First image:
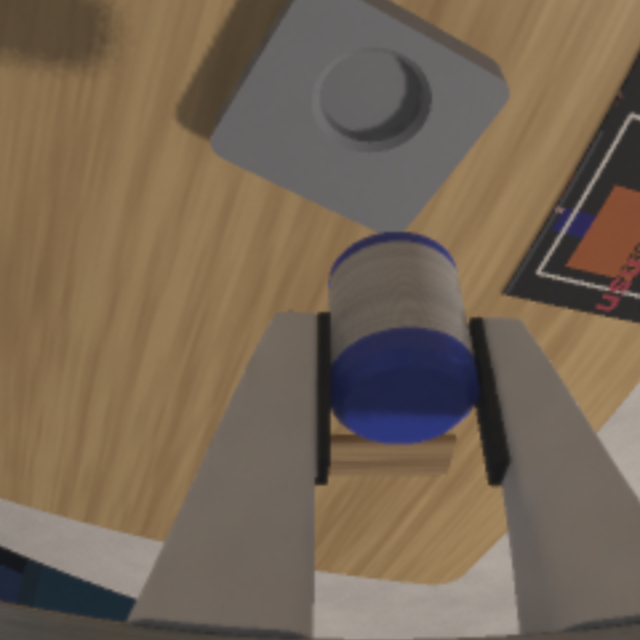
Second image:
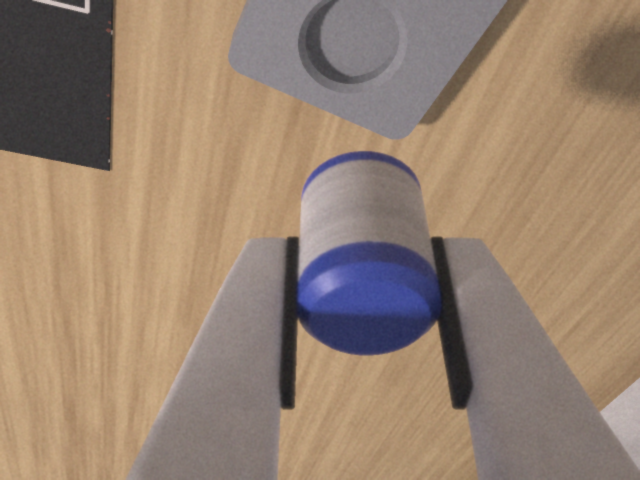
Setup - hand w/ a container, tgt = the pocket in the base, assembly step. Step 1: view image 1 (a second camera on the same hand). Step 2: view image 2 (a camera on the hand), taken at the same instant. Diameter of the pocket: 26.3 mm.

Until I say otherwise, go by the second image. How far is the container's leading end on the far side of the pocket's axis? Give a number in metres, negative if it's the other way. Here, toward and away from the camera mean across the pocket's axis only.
-0.001

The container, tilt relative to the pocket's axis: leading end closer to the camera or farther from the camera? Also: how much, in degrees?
0°
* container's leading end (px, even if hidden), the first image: (392, 274)
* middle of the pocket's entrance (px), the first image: (371, 102)
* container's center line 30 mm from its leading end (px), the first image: (404, 398)
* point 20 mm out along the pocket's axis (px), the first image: (376, 144)
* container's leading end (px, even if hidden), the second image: (360, 193)
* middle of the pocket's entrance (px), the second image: (352, 45)
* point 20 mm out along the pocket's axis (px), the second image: (355, 82)
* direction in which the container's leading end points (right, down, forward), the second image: [0.01, -0.70, 0.71]
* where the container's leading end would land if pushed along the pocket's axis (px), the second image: (349, 43)
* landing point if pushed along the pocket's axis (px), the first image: (375, 103)
